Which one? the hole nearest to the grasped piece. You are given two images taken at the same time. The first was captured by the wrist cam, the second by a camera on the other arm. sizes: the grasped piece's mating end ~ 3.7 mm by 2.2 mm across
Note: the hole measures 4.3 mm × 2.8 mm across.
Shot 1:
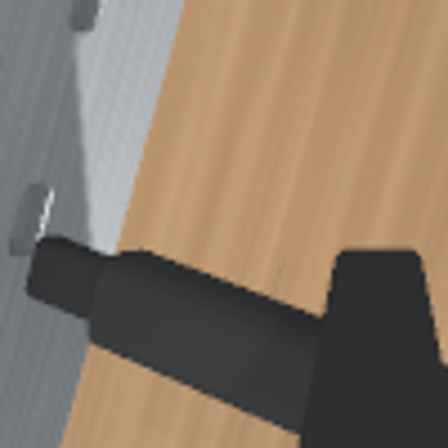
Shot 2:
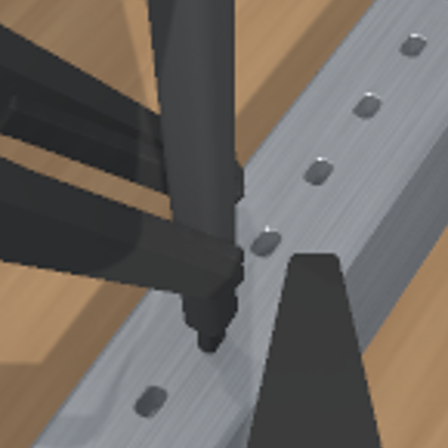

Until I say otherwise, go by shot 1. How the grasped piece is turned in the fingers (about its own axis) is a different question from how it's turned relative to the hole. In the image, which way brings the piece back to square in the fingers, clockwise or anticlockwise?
anticlockwise
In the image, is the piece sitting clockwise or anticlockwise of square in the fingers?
clockwise
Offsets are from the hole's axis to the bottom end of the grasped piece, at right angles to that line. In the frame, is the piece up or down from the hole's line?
It's down from the line in the frame.
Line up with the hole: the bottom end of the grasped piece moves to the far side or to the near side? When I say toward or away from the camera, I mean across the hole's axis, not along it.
Near side
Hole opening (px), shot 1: (30, 220)
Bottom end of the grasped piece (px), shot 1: (41, 264)
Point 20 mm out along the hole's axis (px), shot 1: (329, 351)
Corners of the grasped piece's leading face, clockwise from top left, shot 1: (37, 234), (60, 232), (45, 294), (22, 297)
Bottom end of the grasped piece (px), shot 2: (212, 341)
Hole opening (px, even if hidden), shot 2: (210, 319)
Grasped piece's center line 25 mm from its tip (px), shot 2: (203, 206)
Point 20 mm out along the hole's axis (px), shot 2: (201, 216)
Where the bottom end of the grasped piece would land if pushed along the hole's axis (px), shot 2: (212, 342)
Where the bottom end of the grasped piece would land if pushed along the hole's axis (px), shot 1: (38, 263)
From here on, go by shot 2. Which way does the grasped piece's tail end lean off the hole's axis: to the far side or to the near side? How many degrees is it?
Far side, 1°
